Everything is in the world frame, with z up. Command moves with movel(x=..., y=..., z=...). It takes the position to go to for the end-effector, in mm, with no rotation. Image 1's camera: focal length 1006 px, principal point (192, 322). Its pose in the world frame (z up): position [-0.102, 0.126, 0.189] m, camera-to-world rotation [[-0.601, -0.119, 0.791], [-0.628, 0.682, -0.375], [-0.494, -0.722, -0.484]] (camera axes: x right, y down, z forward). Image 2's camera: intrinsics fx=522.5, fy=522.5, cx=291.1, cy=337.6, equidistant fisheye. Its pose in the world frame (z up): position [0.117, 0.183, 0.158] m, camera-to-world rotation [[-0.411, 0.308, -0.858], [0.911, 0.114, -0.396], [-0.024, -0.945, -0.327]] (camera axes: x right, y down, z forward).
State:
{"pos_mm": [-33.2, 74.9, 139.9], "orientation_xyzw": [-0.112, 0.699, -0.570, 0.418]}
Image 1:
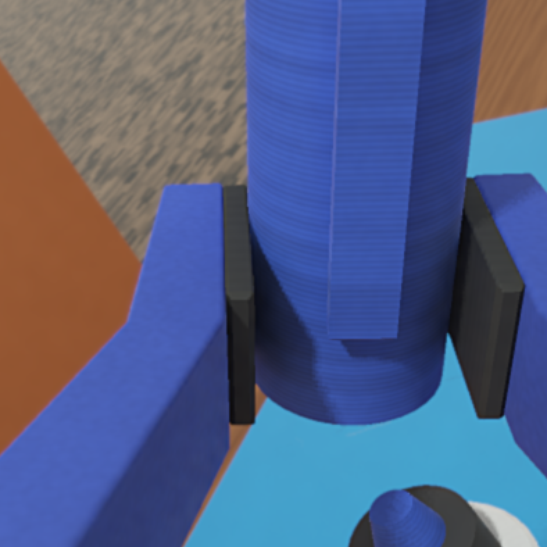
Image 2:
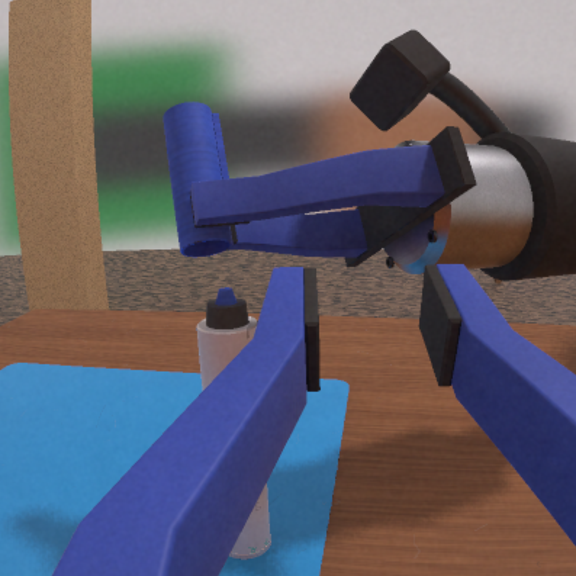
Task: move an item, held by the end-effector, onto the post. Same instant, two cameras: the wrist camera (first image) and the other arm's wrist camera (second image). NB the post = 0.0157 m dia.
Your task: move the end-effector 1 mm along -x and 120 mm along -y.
movel(x=-34.2, y=-45.1, z=139.9)
